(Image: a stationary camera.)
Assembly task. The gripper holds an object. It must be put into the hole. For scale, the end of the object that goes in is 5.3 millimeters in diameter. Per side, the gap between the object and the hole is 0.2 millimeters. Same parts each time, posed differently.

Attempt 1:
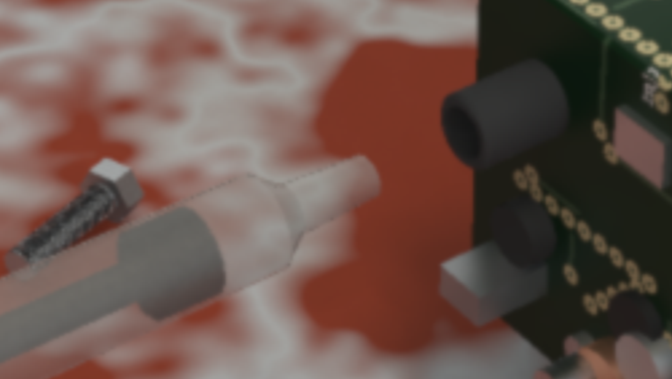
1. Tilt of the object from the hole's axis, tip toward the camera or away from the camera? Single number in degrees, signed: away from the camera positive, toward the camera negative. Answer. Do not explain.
0
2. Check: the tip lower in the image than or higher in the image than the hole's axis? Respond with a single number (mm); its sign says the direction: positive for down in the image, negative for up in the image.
0.0
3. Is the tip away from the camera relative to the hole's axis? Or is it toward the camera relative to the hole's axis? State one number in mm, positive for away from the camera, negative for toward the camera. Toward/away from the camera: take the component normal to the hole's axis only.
0.0
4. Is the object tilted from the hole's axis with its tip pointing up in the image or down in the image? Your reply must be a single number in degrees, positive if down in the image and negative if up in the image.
0

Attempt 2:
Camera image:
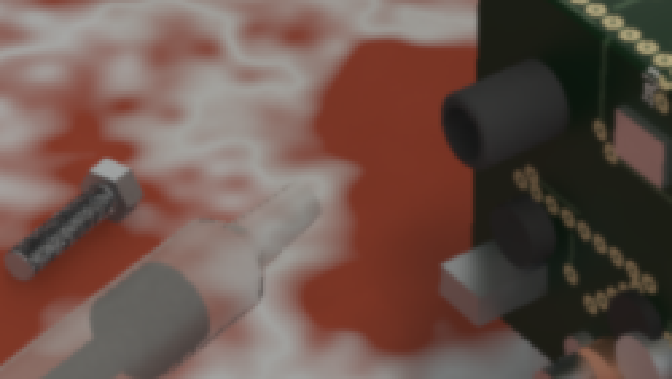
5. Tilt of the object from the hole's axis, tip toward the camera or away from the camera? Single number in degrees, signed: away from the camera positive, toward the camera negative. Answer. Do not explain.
13
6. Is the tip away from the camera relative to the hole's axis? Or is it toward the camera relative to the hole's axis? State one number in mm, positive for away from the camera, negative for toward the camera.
1.4
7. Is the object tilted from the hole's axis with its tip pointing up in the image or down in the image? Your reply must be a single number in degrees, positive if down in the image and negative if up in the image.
-11

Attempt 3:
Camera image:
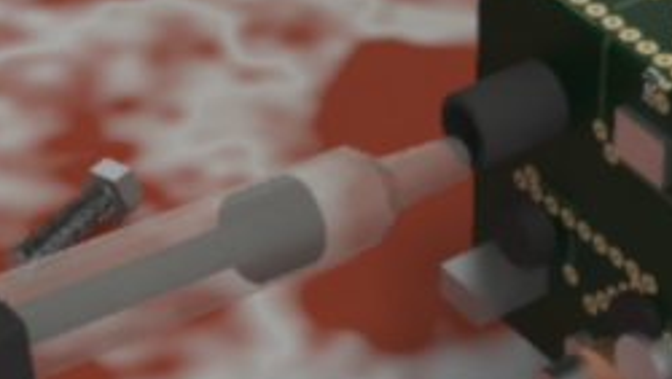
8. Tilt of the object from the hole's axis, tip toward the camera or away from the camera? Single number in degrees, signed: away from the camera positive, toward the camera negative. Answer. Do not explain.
4
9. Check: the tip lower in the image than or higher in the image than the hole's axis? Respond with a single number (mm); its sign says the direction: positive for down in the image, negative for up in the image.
1.9
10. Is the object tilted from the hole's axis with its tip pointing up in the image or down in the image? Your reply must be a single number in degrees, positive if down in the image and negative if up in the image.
3

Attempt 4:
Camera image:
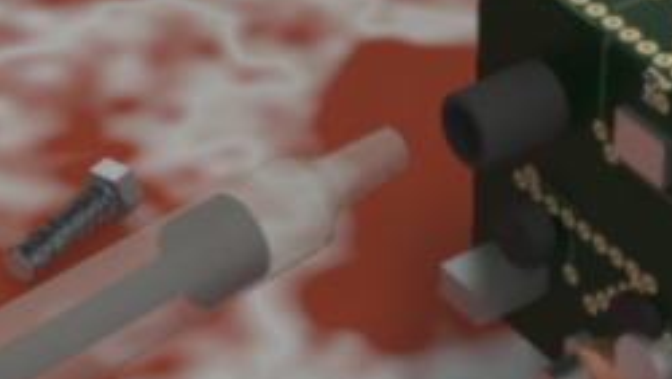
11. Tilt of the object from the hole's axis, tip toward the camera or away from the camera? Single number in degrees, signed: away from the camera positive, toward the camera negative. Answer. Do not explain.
3
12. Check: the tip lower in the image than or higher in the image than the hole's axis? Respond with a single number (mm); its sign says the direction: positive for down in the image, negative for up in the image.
-1.4
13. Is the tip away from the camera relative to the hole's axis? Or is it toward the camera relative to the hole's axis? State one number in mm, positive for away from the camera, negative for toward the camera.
-1.4
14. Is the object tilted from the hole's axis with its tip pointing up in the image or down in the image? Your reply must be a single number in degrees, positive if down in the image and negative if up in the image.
-5

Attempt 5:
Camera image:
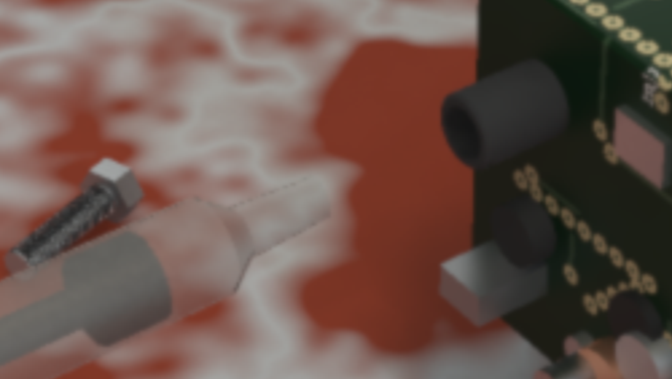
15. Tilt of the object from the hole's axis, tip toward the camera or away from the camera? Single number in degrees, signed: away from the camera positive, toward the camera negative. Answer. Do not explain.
0
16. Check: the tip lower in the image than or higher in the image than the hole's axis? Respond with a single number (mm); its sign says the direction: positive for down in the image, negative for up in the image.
0.0
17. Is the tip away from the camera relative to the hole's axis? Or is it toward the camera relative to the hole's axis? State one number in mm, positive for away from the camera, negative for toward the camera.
0.0
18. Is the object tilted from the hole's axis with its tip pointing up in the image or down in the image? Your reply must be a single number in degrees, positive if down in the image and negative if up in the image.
0

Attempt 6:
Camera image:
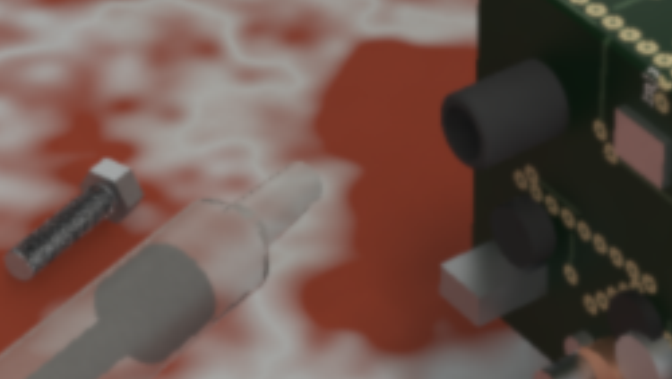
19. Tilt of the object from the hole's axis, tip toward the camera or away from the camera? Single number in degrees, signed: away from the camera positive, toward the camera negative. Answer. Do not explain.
15
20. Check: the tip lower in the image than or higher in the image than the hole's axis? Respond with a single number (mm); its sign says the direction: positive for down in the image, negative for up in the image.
-1.9
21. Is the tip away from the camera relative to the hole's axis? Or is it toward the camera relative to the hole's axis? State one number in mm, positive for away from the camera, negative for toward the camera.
-2.0
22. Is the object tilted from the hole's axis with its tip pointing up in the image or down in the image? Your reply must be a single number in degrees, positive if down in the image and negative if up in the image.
-12

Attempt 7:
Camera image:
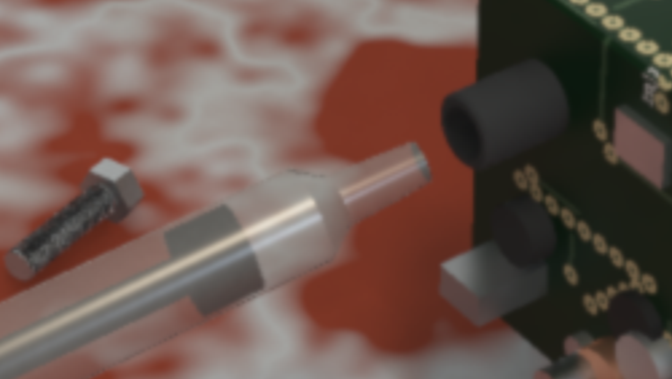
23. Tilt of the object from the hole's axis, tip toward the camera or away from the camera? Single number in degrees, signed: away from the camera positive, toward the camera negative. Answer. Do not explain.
-15
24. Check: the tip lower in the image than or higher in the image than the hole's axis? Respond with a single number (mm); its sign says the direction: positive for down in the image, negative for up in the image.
0.9
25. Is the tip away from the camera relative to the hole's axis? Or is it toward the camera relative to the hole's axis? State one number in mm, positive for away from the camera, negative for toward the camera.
-0.9
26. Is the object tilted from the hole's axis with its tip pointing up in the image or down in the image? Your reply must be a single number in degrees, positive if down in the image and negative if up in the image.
-1

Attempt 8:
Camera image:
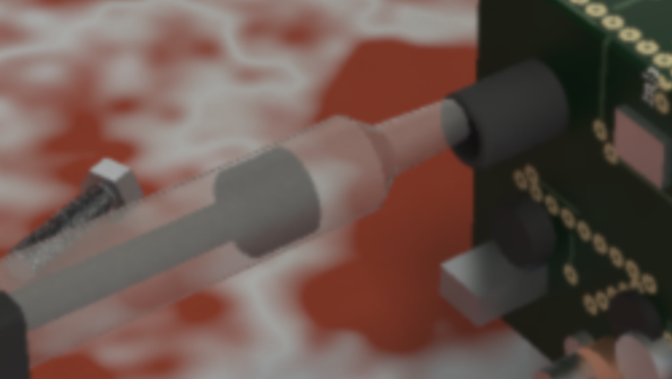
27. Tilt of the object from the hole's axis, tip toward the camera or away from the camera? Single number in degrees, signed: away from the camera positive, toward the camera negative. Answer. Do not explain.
0
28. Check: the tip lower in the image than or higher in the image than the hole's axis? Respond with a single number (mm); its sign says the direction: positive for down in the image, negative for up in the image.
-1.5
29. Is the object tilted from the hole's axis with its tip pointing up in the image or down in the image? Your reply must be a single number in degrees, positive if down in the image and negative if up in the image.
0
